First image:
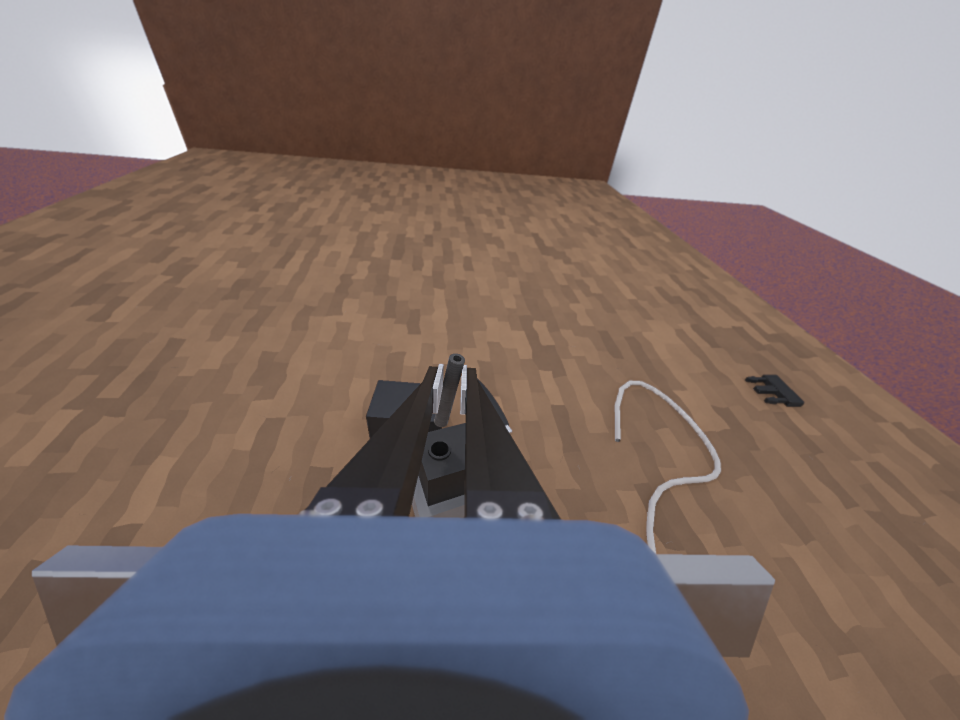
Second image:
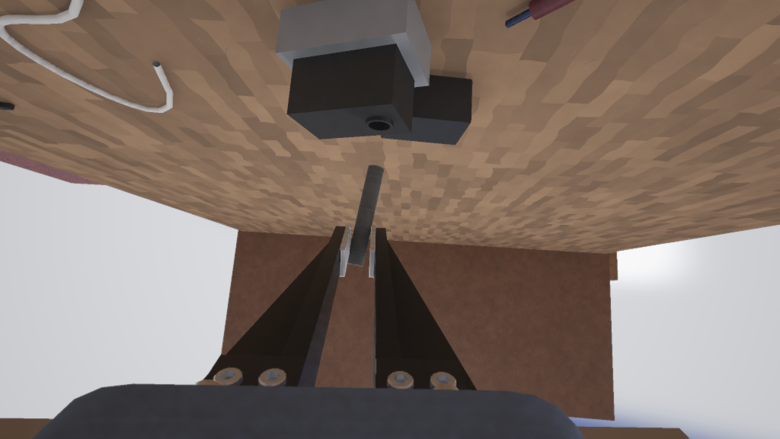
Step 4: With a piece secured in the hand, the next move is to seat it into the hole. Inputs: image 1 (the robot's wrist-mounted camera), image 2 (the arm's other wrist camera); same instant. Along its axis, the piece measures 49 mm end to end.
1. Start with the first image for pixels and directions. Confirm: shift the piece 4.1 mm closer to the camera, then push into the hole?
No. Swing the piece's tail end 8 deg left, pivoting on its leading end. Then make that move, and slide it straight in.
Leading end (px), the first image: [441, 421]
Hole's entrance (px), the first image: [439, 448]
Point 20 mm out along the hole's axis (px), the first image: [440, 427]
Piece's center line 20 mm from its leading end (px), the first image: [447, 398]
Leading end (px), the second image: [376, 168]
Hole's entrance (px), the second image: [379, 126]
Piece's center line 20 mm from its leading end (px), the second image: [367, 206]
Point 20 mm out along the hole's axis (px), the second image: [376, 164]
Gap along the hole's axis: 20.3 mm
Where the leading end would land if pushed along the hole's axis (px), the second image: [379, 129]
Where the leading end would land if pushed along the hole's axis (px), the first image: [440, 443]

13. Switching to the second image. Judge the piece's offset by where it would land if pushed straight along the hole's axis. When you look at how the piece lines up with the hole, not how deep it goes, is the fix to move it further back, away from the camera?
No
